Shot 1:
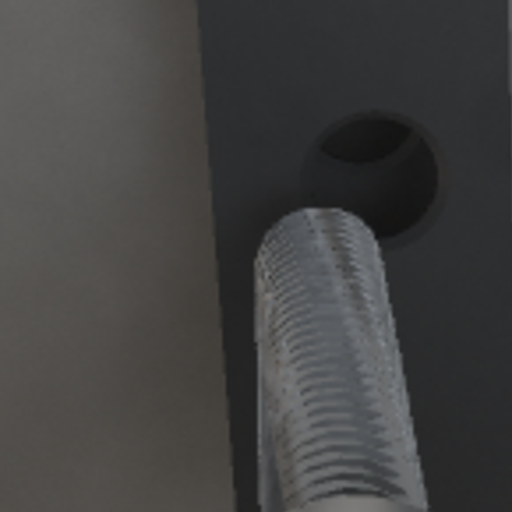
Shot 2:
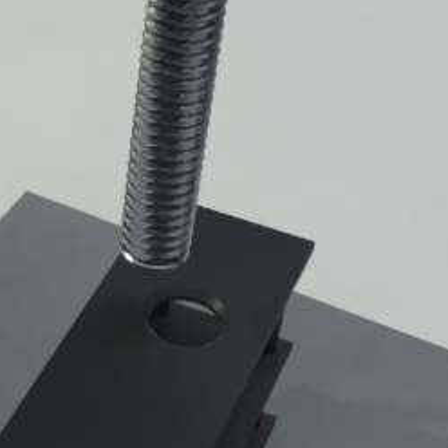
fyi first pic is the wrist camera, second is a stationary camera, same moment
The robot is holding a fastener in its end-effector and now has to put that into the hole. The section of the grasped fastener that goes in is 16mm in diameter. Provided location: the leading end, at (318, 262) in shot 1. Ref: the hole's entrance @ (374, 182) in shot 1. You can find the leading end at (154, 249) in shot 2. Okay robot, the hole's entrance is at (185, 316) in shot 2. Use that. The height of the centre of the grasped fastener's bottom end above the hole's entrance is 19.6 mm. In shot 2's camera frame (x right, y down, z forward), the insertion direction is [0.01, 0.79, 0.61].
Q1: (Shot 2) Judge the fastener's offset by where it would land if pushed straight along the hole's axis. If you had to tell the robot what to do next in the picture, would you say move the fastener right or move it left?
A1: I'd say move it right.
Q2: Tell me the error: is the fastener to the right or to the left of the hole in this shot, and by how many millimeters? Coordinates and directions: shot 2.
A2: To the left, 9.2 millimeters
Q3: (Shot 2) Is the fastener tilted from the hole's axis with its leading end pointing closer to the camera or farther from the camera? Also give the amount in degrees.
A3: 0 degrees
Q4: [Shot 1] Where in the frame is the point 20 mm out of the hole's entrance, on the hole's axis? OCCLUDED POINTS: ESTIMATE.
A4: (384, 232)
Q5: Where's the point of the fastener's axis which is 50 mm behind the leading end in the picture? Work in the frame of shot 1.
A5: (335, 431)
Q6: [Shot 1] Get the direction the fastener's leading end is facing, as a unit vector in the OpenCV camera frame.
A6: [-0.02, -0.32, 0.95]
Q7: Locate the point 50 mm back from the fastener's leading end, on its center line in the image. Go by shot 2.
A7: (178, 63)
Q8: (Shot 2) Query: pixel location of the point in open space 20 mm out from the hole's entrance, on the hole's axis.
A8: (196, 251)
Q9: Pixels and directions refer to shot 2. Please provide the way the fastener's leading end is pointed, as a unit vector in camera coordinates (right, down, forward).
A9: [0.01, 0.79, 0.61]
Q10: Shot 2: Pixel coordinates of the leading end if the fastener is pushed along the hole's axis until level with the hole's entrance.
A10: (145, 313)
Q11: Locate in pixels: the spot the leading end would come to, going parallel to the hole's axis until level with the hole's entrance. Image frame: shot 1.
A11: (312, 212)
